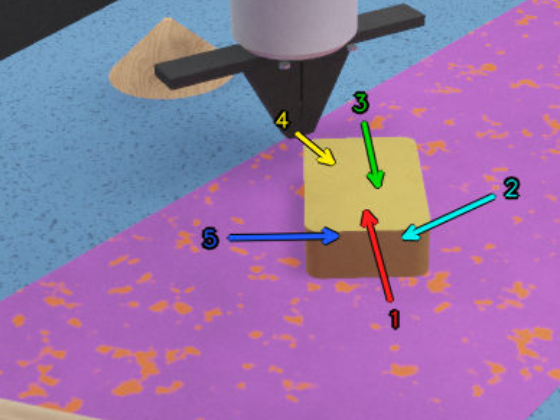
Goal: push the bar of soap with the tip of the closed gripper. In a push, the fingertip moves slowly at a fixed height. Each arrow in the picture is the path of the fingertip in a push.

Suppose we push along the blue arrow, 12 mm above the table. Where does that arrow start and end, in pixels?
From [230, 237] to [336, 235]

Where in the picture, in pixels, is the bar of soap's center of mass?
[363, 203]

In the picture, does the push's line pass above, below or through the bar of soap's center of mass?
Below it

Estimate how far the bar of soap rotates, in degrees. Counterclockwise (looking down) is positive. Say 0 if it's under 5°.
24
